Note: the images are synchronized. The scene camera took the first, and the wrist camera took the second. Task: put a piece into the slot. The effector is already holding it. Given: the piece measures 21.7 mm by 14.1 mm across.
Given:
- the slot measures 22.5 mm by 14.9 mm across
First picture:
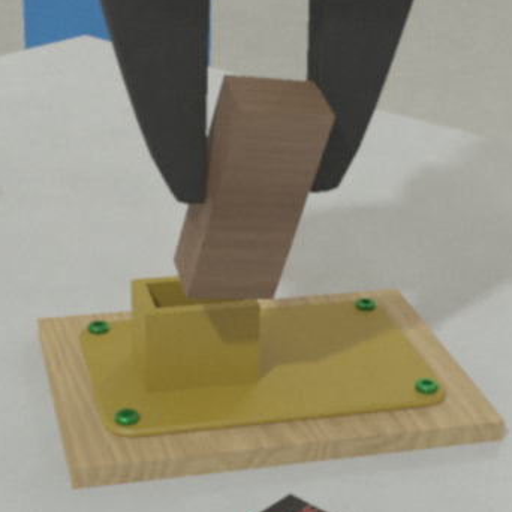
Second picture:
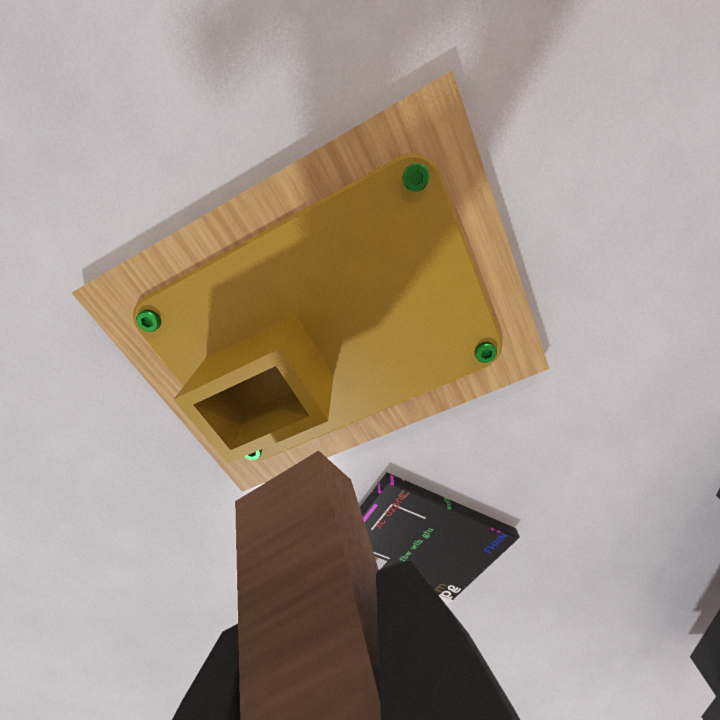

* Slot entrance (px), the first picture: x=194, y=291
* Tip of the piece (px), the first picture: x=222, y=280
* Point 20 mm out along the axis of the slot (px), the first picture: x=195, y=218
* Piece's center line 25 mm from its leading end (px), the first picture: x=248, y=195
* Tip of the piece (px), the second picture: x=295, y=489
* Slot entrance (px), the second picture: x=251, y=410
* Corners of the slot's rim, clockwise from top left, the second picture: x=192, y=404, x=275, y=365, x=309, y=416, x=230, y=450
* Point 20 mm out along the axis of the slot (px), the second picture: x=225, y=470
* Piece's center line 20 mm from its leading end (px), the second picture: x=310, y=578
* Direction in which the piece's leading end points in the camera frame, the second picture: [-0.26, -0.58, 0.77]
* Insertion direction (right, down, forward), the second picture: [0.00, -0.45, 0.89]
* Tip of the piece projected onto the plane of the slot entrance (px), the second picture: x=301, y=457
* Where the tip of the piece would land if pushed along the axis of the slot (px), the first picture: x=222, y=320
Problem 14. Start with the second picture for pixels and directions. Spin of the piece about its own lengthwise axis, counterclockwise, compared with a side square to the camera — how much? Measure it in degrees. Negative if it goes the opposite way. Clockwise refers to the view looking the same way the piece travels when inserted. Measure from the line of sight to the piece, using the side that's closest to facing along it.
29
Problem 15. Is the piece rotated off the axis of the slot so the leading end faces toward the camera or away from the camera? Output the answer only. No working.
Toward
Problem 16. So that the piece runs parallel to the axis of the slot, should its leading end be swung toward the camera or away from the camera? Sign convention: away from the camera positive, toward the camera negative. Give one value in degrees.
4
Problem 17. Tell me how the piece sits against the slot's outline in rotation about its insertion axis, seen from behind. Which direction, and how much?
Counterclockwise, 4 degrees
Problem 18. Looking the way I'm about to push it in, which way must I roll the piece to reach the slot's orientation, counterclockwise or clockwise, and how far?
Clockwise, 4°.
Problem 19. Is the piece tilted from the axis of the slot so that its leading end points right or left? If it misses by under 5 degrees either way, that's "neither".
Left
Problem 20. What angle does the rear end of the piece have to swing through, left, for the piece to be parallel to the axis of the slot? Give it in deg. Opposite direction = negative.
18
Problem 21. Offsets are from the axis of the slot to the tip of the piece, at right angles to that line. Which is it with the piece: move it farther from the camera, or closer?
Move it closer to the camera, 9.8 mm.
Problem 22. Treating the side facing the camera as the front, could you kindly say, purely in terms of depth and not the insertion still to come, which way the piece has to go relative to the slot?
Toward the front
